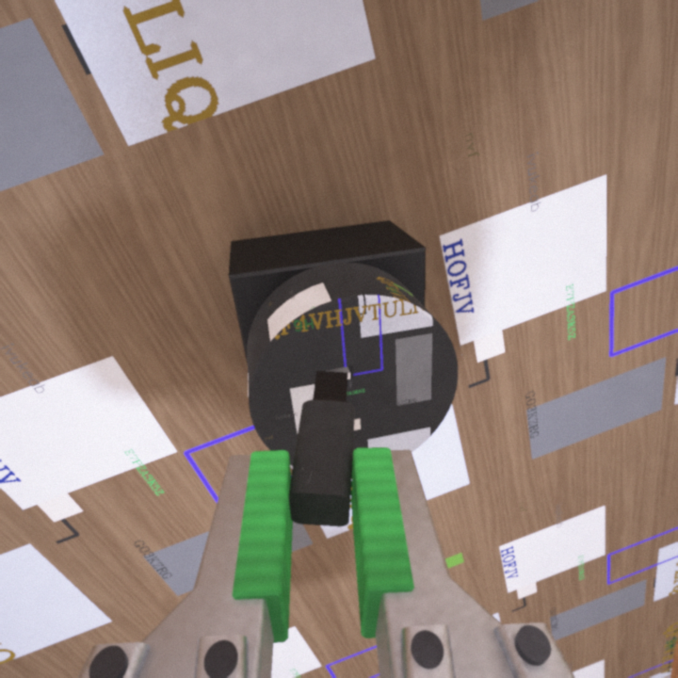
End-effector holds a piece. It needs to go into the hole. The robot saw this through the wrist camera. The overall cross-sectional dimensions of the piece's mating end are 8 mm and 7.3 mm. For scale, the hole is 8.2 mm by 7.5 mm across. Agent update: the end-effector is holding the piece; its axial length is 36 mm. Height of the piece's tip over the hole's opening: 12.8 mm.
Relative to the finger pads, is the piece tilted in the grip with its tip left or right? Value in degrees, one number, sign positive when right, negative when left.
6

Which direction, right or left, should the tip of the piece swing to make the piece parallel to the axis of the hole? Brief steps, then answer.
Tip at (332, 380)
30 mm back along its center line: (322, 484)
If it were straight, that would be at (359, 459)
The difference has a component of 44.5 px left
At about 4.86 px/mm, that's 44.5 / 4.86 = 9.2 mm
Its rear end leans asin(9.2 / 30) = 18° that way, so its tip points right
=> left

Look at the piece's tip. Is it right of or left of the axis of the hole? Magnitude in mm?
left, 2.3 mm

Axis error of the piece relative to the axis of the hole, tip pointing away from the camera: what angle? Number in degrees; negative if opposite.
-10

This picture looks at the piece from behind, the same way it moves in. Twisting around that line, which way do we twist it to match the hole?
Counterclockwise.

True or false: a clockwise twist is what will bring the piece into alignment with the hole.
False

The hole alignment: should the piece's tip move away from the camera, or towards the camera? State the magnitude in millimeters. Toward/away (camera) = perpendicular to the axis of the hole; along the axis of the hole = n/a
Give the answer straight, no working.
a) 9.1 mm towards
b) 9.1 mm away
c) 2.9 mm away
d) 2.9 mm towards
b

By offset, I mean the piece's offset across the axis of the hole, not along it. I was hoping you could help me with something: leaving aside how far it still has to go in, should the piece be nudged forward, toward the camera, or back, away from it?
back
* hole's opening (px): (340, 378)
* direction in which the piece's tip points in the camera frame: [0.06, -0.66, 0.75]
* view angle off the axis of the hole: 34 degrees
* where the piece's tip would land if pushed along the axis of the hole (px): (324, 356)
